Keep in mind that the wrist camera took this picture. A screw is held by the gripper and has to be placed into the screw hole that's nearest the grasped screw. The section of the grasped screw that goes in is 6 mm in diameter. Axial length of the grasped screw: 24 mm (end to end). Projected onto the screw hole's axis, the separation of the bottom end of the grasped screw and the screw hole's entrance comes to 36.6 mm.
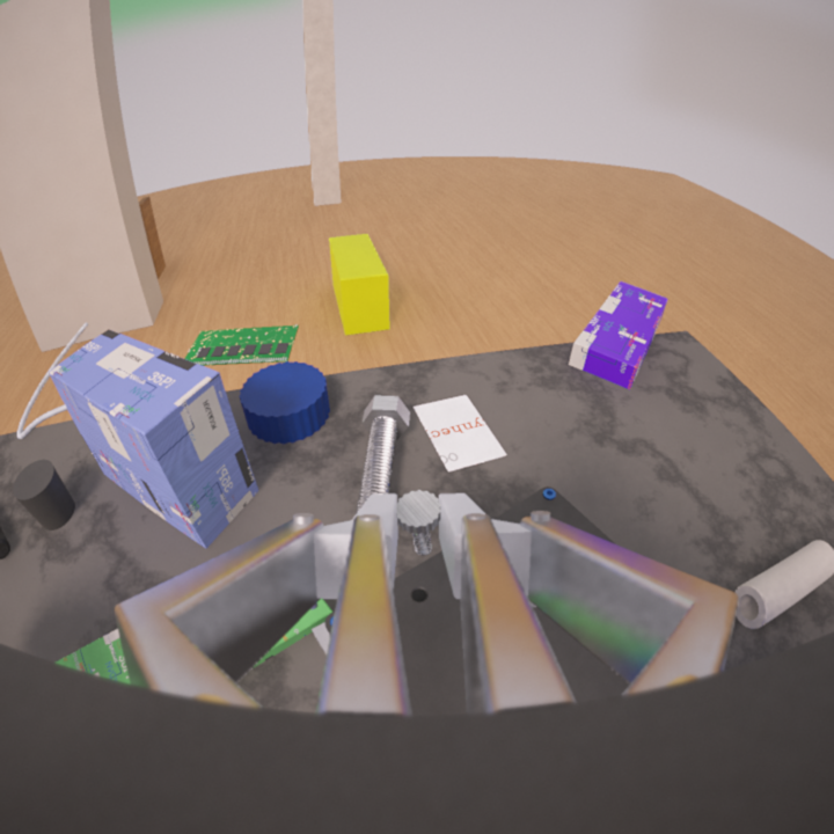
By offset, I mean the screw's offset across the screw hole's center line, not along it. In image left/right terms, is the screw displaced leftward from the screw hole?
No

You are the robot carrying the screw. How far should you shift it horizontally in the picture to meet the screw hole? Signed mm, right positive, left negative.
-0.8 mm

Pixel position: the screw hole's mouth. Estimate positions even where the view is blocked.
[419, 594]

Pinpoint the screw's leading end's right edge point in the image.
[431, 548]

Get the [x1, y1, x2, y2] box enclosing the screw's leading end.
[415, 541, 431, 555]

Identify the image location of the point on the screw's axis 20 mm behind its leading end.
[419, 515]

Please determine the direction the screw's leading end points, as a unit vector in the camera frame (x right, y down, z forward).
[0.08, 0.74, 0.66]

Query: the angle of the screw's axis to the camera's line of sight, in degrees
32°

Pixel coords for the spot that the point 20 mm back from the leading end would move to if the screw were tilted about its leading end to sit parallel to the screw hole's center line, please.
[424, 515]
